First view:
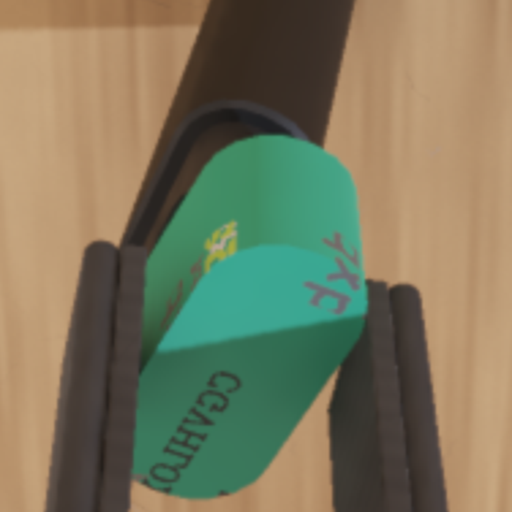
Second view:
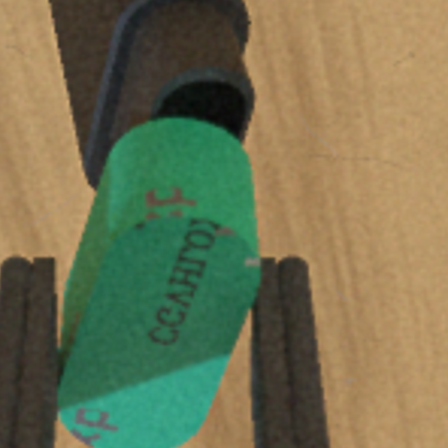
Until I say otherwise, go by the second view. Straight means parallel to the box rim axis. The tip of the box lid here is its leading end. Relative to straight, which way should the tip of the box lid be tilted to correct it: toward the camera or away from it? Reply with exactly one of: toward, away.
toward

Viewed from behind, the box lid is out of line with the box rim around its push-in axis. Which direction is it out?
Clockwise

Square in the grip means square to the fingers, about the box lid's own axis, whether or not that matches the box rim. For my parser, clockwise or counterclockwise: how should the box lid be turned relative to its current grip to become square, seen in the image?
counterclockwise

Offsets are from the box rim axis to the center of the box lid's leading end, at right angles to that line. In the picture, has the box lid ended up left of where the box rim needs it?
Yes

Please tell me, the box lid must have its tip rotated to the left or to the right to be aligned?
To the left.

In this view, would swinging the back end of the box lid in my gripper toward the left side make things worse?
Yes

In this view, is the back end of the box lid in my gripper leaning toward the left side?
Yes

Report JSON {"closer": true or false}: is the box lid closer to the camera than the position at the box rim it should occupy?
{"closer": false}

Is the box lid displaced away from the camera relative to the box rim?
Yes

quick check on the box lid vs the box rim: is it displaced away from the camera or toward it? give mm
away from the camera, 6 mm
